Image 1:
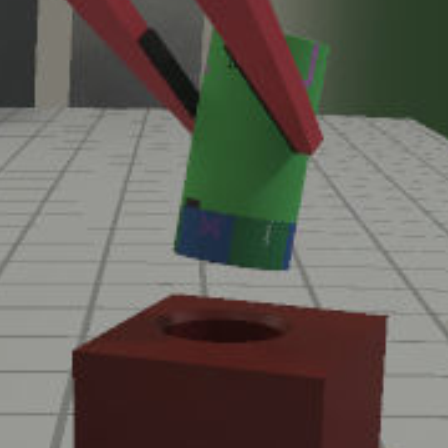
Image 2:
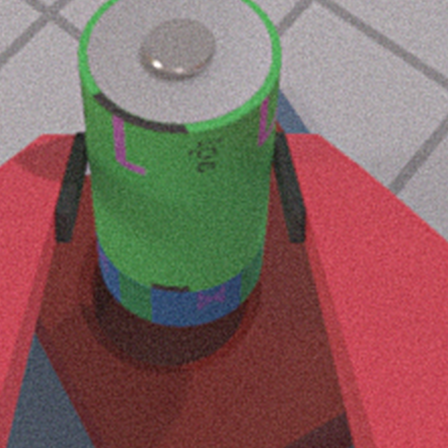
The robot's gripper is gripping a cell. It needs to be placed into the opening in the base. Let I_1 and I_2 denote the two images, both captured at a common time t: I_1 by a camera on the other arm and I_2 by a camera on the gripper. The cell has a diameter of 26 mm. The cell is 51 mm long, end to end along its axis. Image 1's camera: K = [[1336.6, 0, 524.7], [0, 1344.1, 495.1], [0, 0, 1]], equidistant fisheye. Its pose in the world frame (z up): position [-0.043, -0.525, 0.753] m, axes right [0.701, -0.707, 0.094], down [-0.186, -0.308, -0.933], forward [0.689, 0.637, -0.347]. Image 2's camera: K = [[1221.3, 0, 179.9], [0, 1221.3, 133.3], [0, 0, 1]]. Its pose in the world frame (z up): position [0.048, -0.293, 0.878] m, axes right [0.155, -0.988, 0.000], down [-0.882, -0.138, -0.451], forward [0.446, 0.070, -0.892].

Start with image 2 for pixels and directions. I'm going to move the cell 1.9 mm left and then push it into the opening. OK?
Not yet. Tilt the cell's top 10° closer to the camera, pivoting on its tip. Then make that move, and slide it straight in.
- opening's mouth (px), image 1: (223, 324)
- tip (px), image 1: (230, 261)
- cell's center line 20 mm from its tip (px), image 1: (246, 171)
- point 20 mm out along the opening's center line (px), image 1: (226, 236)
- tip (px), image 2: (181, 254)
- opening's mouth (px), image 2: (169, 284)
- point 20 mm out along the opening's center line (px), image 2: (168, 240)
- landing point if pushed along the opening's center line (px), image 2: (181, 285)
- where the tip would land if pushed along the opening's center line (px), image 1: (228, 326)

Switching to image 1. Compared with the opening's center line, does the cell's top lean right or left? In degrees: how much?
7° right

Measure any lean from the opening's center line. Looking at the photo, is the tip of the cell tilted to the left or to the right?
To the left.
